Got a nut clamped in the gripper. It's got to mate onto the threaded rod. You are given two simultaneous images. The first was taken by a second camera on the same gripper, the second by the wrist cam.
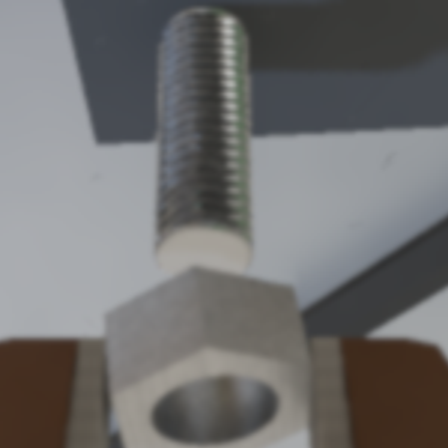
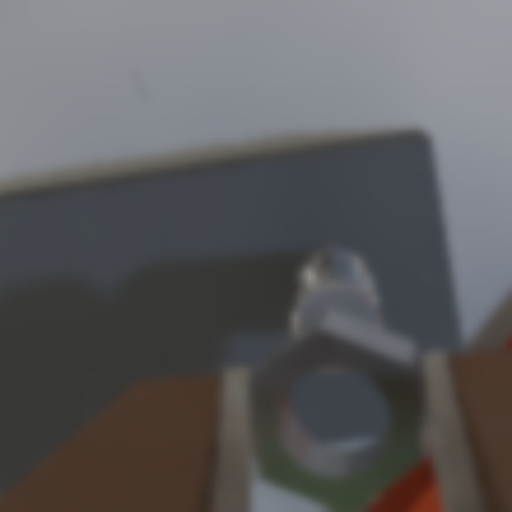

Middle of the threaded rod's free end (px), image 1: (203,257)
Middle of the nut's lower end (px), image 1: (202,329)
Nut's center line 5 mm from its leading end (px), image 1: (211,389)
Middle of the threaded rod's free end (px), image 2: (337,328)
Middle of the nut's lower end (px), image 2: (343,397)
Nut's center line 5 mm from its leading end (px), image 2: (336,415)
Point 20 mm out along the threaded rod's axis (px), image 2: (341,373)
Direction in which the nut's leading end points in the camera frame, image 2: [0.09, -0.06, 0.99]
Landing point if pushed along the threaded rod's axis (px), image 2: (341,374)
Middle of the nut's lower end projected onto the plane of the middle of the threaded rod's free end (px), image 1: (203,225)

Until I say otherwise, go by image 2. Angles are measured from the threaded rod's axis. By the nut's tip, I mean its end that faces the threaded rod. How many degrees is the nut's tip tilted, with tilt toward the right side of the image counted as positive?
7°

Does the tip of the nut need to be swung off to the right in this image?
No.

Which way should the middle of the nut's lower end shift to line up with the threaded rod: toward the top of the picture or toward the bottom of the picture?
Up

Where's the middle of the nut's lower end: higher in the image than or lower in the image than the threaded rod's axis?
Lower

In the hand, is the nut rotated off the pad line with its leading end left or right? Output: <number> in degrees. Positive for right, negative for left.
7

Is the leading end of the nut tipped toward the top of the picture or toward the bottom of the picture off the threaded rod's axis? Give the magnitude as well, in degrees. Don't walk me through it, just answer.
4° up
